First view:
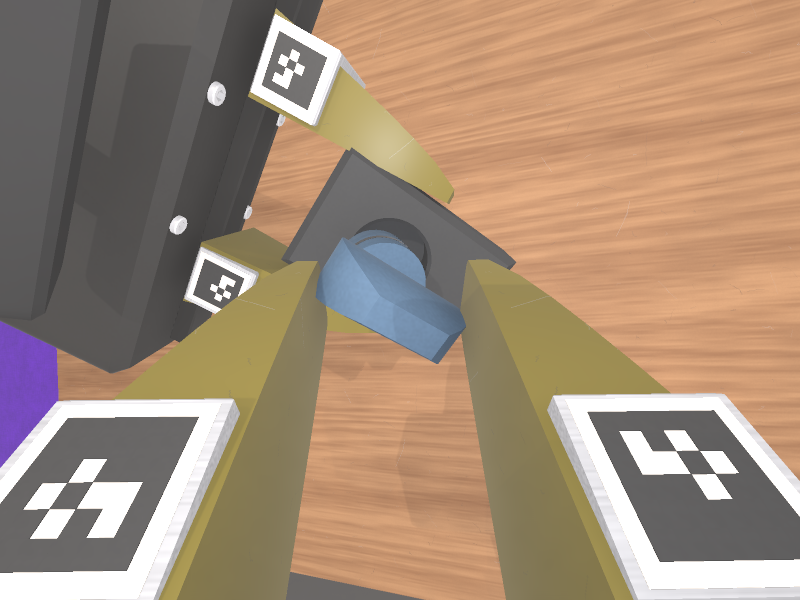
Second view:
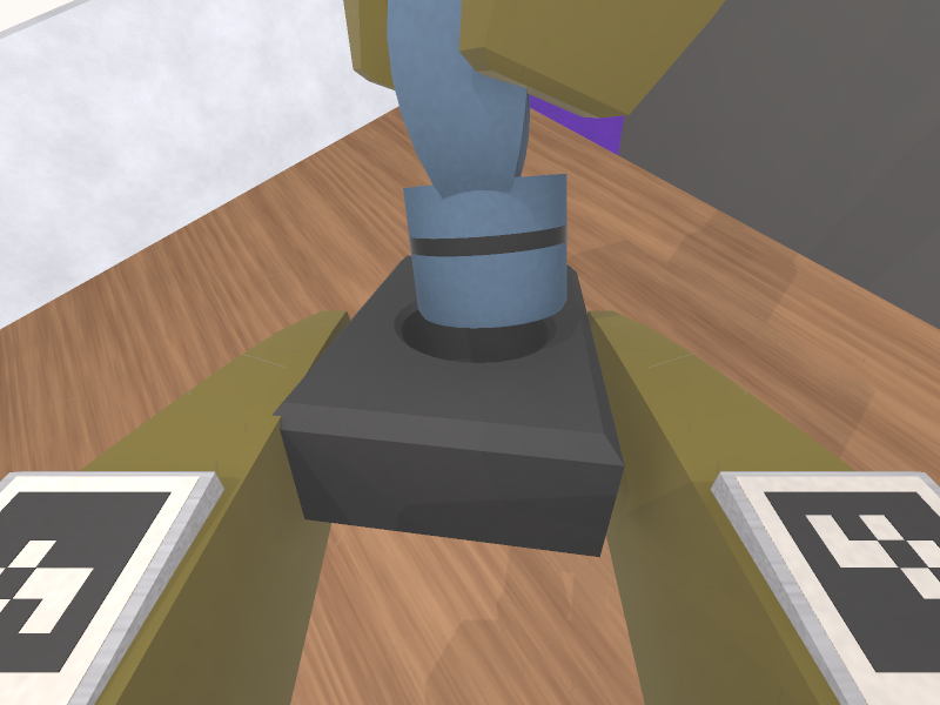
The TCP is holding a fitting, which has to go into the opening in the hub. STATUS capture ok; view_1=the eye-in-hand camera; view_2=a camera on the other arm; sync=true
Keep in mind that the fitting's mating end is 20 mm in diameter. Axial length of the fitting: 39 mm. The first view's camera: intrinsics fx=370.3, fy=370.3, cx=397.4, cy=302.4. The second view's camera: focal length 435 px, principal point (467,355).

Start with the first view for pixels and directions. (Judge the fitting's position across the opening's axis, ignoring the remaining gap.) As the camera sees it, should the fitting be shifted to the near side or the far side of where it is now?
the near side
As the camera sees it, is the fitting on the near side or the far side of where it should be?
the far side
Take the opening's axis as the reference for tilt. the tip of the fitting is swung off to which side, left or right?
left
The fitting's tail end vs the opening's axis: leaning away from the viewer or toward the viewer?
Toward
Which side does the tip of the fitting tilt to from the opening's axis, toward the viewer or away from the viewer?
Away
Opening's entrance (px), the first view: (389,260)
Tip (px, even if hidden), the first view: (373,266)
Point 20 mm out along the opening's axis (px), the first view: (388,285)
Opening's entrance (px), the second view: (475,321)
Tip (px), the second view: (491,306)
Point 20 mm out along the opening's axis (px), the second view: (479,176)
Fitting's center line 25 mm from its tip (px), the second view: (478,97)
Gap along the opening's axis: 4 mm
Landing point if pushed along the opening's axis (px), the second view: (490,332)
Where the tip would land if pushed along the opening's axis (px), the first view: (374,261)
